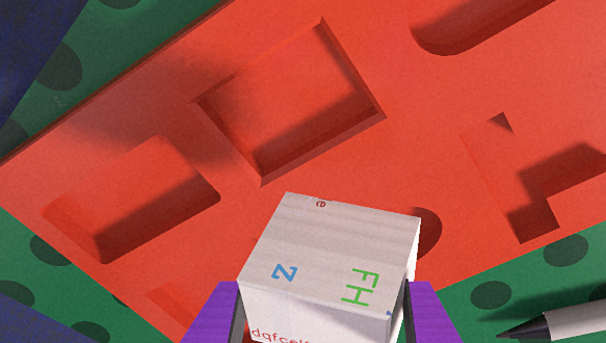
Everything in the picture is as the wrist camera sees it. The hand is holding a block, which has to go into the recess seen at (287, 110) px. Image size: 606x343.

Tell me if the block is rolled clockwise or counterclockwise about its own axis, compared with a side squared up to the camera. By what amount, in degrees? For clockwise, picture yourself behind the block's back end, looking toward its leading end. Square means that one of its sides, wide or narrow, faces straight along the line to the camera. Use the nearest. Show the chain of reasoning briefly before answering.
Across its leading end, its midline runs from (294, 221) to (414, 247)
Square to the camera, that would run from (294, 210) to (411, 258)
So it's rolled about 16° counterclockwise
So: counterclockwise, 16°

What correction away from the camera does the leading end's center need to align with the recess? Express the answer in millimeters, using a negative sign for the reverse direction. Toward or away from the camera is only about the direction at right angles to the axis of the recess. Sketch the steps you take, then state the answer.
Leading end at (353, 234), recess at (287, 110)
Gap along the axis ≈ 30.3 mm
Pushed straight in, it lands at (352, 175)
Its miss has a component of 59.8 px away from the camera
Scale that way ≈ 2.75 px/mm
Offset = 59.8 / 2.75 = 21.7 mm
So: -21.7

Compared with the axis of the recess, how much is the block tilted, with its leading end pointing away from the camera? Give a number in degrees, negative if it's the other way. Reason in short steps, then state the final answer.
If it were straight, the block would be seen about 40° from end-on
It's seen about 48° from end-on
Its back end leans 48 - 40 = 8° away from the camera, so its leading end points towards the camera
So: -8

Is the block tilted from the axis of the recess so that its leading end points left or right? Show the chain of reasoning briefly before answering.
Leading end at (353, 234)
30 mm back along its center line: (319, 316)
If it were straight, that would be at (354, 311)
The difference has a component of 33.7 px left
At about 4.0 px/mm, that's 33.7 / 4.0 = 8.4 mm
Its back end leans asin(8.4 / 30) = 16° that way, so its leading end points right
So: right

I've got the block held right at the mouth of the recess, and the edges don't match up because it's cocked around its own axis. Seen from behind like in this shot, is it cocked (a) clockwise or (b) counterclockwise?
a
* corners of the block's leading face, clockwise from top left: (290, 192), (418, 217), (412, 273), (297, 248)
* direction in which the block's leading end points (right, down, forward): [0.29, -0.69, 0.66]
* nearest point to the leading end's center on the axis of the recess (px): (278, 164)
